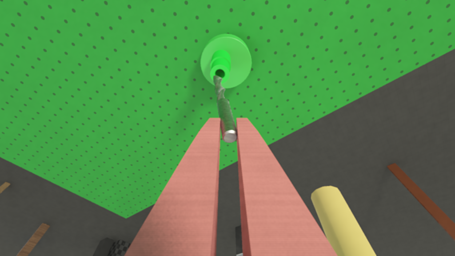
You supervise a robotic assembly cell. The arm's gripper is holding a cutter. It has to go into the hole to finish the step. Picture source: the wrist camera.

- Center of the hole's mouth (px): x=219, y=74
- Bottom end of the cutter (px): x=217, y=78
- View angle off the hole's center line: 20.2°
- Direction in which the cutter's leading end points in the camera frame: [-0.12, -0.58, 0.81]
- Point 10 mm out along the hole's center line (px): x=219, y=77
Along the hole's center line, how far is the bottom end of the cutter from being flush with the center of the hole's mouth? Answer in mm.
Can't tell exactly from this far: about 23 to 46 mm. A closer look would settle it.
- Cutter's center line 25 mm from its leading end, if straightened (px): x=216, y=88
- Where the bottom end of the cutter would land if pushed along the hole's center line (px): x=218, y=69
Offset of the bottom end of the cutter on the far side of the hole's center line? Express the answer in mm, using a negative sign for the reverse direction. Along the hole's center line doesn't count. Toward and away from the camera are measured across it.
-6
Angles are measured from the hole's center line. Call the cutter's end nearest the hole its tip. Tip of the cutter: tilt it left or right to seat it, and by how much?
Right by 6.7°
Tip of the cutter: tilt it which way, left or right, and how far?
6.7° to the right
